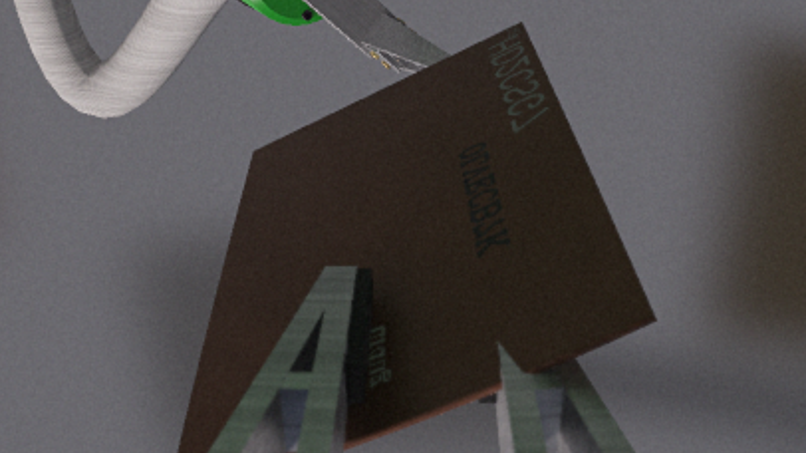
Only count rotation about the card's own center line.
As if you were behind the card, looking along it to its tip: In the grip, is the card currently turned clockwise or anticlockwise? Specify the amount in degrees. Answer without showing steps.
27 degrees anticlockwise
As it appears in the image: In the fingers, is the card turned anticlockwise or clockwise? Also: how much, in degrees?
27 degrees anticlockwise
